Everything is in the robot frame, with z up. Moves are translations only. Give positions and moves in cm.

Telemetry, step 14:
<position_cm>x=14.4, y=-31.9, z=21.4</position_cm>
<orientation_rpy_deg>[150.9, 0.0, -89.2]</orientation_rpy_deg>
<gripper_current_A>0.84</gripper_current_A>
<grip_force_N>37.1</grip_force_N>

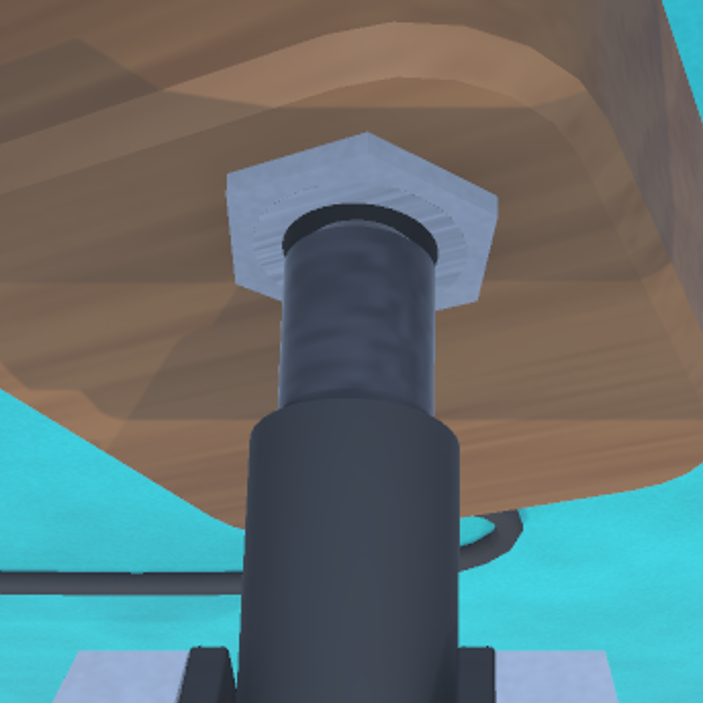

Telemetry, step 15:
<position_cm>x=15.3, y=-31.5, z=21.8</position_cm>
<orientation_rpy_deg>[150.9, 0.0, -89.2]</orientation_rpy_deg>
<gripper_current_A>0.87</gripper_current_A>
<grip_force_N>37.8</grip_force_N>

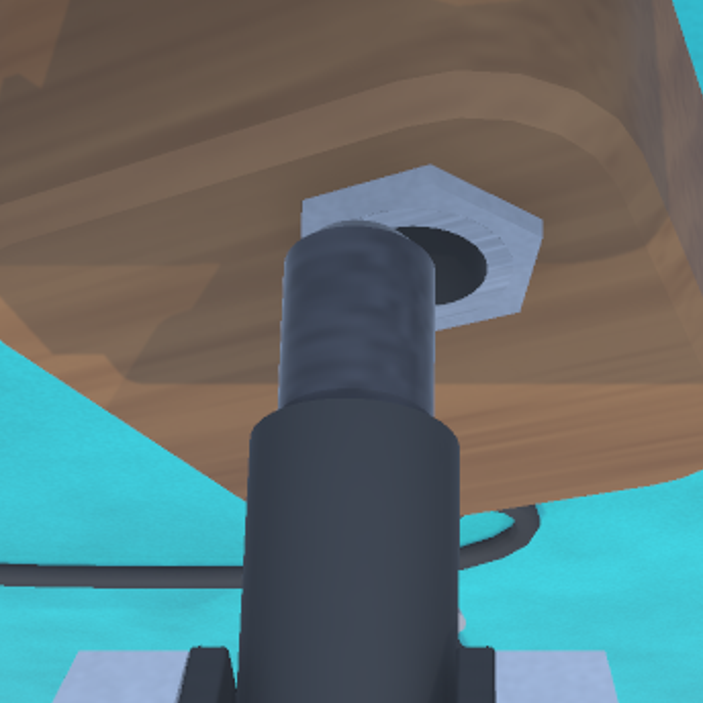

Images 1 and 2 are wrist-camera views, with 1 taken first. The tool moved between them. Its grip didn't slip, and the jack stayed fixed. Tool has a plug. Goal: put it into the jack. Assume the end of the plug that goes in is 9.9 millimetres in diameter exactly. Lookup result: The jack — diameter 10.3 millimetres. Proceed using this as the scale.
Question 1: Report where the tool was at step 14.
x=14.4, y=-31.9, z=21.4
